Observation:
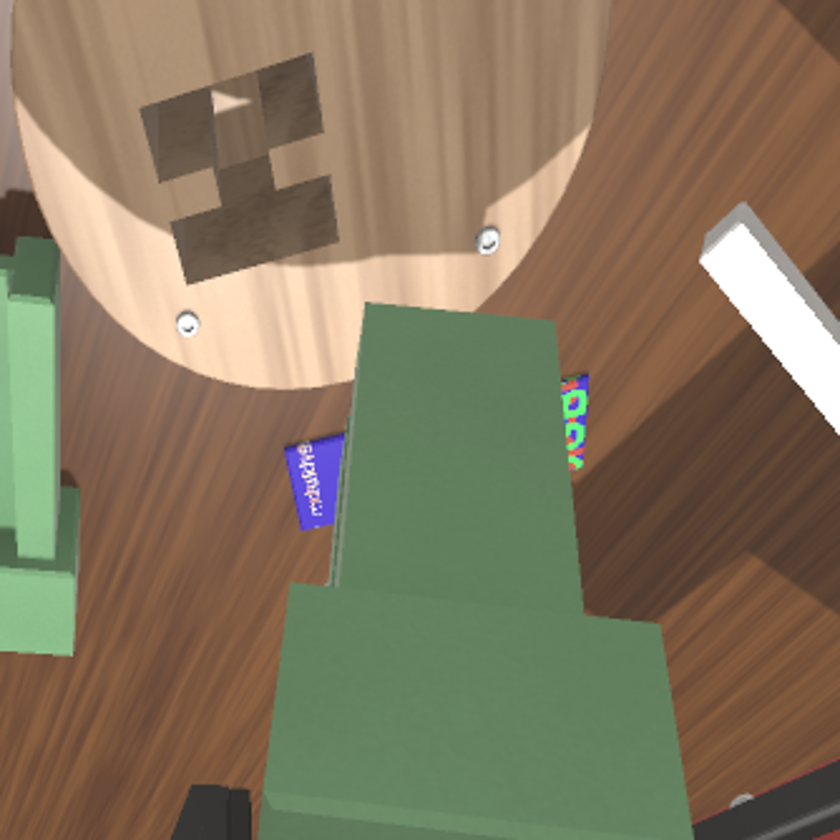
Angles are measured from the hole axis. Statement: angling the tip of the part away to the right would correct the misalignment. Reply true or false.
false
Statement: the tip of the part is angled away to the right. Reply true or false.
true
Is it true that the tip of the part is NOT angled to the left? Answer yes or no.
yes
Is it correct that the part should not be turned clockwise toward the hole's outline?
Yes
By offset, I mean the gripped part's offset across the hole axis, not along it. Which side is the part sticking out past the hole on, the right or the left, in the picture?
right
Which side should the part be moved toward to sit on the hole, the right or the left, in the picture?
left
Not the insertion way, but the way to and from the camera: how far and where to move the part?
17 mm closer to the camera
